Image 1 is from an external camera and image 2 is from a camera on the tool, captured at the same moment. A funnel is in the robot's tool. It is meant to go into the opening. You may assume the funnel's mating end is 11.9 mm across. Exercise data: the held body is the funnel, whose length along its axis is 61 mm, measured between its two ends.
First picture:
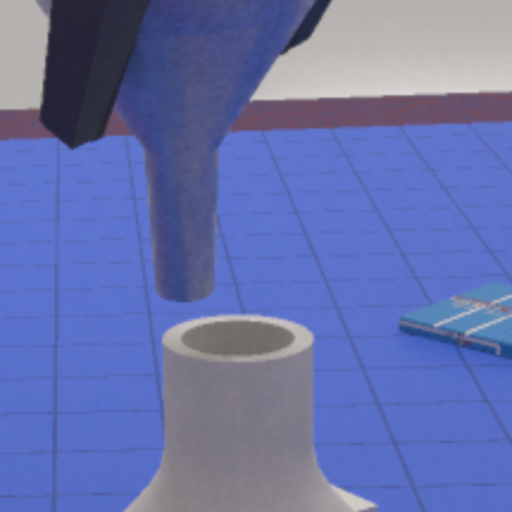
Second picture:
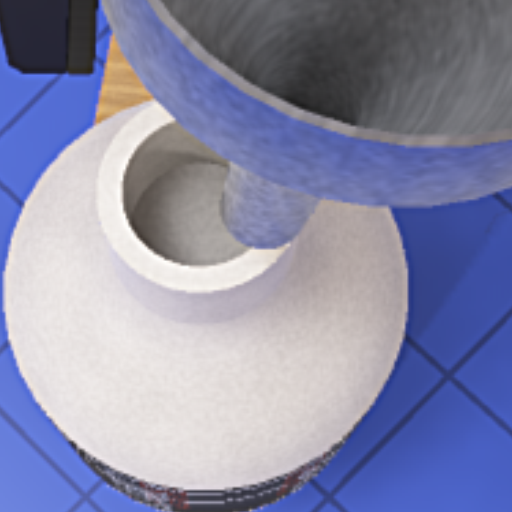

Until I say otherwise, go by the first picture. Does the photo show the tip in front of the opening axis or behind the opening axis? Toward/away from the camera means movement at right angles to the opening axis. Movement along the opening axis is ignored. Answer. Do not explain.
In front
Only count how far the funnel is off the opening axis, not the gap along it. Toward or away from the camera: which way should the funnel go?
Away from the camera
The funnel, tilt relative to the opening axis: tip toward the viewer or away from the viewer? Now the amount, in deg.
10 deg away
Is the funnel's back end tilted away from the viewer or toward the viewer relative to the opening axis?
Toward
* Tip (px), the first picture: (184, 288)
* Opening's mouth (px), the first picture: (237, 337)
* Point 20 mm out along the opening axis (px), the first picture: (236, 220)
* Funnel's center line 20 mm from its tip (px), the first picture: (182, 176)
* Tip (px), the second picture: (263, 209)
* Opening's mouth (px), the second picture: (199, 190)
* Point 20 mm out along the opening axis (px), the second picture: (198, 134)
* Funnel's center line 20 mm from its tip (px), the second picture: (297, 129)
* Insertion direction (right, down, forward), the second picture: [0.14, 0.20, 0.97]
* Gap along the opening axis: 9.0 mm
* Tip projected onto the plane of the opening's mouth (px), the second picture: (260, 231)
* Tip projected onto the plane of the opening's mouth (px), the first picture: (185, 341)
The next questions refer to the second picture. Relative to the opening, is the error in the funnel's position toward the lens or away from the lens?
Toward the lens
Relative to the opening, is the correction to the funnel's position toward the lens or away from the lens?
Away from the lens
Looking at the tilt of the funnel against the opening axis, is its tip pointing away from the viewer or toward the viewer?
Toward
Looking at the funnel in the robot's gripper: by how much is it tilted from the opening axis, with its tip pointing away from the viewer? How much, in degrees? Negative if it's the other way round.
-7
